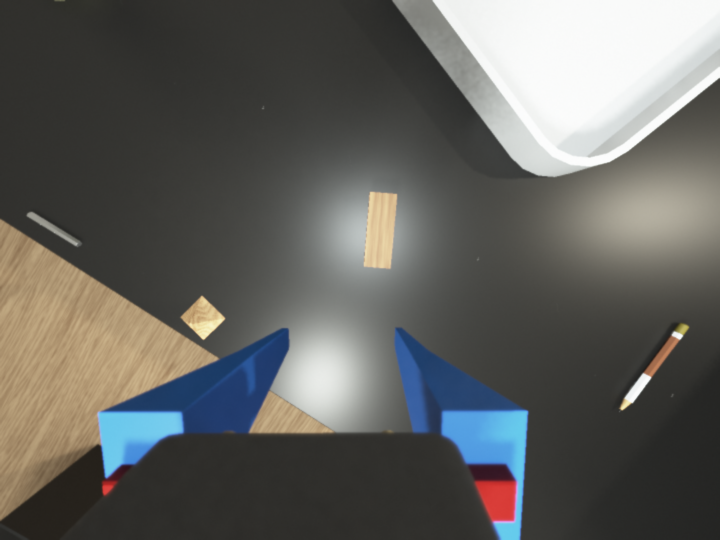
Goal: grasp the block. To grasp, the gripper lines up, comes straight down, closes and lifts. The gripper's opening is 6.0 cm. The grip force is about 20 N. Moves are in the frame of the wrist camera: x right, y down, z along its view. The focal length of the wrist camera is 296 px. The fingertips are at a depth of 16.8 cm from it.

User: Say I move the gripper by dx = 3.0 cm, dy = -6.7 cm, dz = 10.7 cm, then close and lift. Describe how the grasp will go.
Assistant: The fingers miss it, and close on air.
